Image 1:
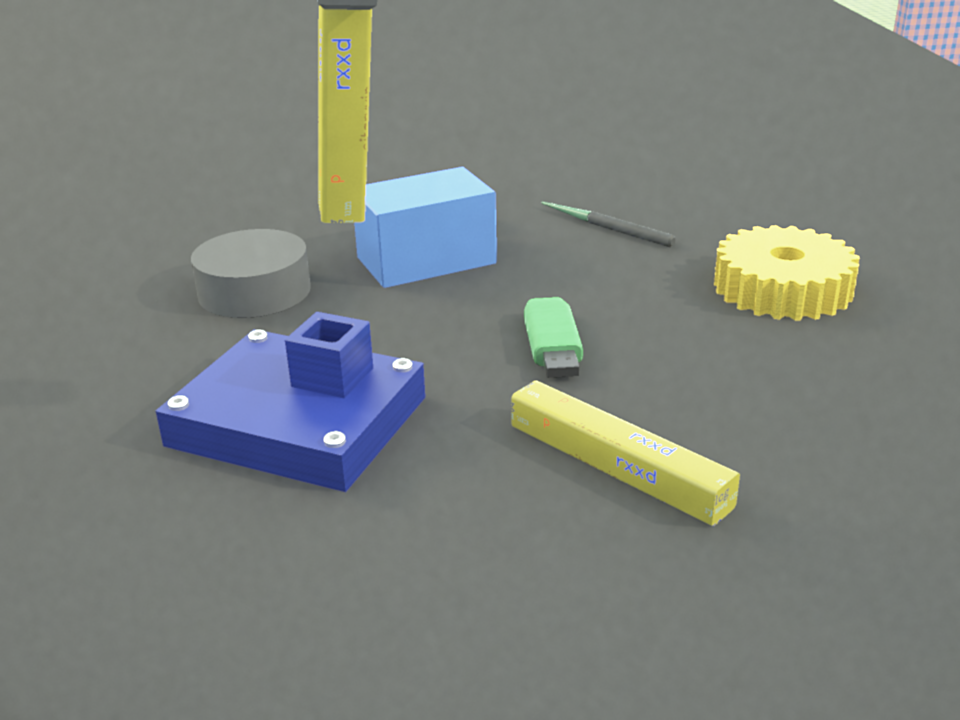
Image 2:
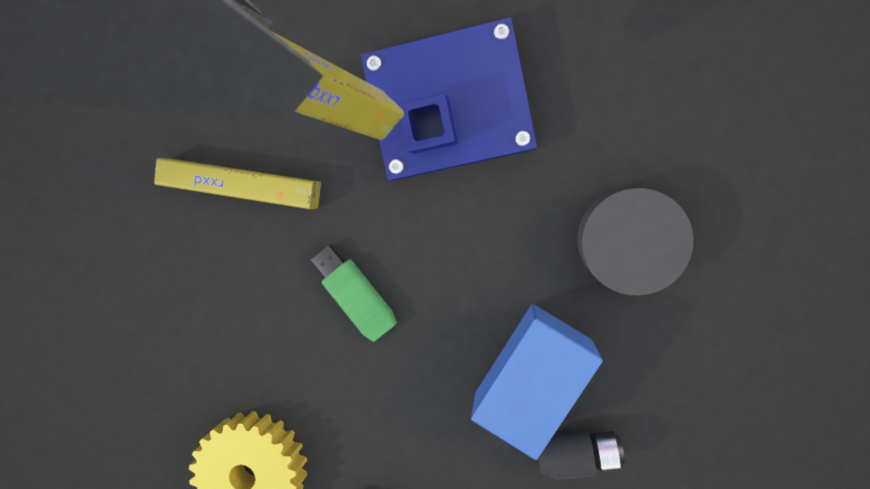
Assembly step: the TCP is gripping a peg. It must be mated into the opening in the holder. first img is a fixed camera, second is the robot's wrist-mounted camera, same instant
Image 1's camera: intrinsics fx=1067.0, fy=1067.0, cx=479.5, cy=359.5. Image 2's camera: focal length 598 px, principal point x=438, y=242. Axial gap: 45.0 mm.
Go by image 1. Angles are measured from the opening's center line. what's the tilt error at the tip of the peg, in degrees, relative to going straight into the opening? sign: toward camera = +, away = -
-10°
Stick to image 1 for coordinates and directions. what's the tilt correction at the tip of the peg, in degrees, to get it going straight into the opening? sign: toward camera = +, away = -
+10°
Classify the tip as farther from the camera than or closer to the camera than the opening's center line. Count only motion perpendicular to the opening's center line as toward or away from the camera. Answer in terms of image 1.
closer
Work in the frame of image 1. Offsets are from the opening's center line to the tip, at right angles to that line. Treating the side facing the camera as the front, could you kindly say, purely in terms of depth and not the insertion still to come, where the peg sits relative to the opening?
In front of it
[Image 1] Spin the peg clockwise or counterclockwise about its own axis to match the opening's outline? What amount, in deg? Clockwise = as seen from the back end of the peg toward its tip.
clockwise, 34°
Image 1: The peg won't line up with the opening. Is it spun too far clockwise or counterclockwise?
It's spun 34° too far counterclockwise.
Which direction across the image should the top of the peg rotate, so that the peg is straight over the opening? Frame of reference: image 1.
Left
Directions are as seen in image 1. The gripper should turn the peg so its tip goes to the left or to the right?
So the tip goes to the right.
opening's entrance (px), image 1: x=327, y=329
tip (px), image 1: x=341, y=211
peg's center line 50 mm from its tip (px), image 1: x=344, y=61
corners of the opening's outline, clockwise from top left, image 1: x=299, y=335, x=319, y=317, x=355, y=324, x=335, y=342
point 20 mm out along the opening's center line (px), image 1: x=321, y=277
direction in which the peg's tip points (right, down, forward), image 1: [-0.10, 0.77, 0.63]
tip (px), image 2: x=380, y=115
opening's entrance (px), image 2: x=425, y=122
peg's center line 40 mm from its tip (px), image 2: x=328, y=92
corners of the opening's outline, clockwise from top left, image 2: x=406, y=110, x=438, y=102, x=444, y=134, x=413, y=141
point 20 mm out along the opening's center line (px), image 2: x=418, y=117
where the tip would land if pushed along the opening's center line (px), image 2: x=402, y=127
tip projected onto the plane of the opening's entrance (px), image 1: x=353, y=335
